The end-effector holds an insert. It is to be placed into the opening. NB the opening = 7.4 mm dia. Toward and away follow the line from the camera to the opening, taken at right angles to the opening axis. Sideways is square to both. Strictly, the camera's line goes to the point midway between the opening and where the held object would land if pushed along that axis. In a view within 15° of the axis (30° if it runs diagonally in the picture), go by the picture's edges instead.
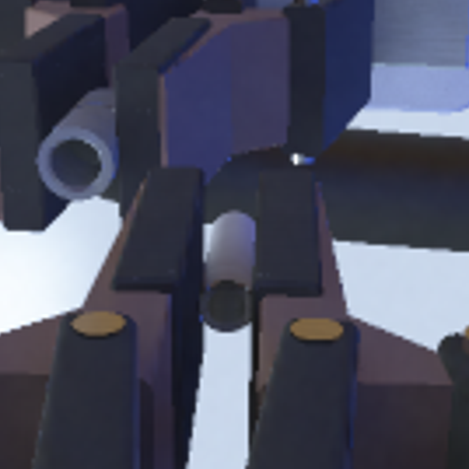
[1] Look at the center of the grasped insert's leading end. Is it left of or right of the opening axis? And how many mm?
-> Right, 24.6 mm
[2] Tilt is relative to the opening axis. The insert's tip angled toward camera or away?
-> away
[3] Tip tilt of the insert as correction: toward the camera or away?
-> As correction, the tip should be tilted 5° toward the camera.
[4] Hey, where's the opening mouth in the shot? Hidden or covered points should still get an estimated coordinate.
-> [75, 164]
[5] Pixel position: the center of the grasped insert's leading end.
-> [234, 235]
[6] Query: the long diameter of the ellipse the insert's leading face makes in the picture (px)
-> 48 px
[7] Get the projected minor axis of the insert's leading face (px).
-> 46 px
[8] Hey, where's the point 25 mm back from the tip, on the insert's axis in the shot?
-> [228, 296]
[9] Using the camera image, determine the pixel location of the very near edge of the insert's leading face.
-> [246, 214]
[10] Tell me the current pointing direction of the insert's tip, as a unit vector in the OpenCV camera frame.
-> [-0.01, -0.31, 0.95]
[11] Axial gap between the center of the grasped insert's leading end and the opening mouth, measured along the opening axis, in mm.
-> 3.0 mm
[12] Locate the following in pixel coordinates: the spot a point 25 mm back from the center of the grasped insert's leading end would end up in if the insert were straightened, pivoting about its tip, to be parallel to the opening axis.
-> [212, 307]
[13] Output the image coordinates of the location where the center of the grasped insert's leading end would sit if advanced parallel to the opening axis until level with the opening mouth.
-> [237, 227]
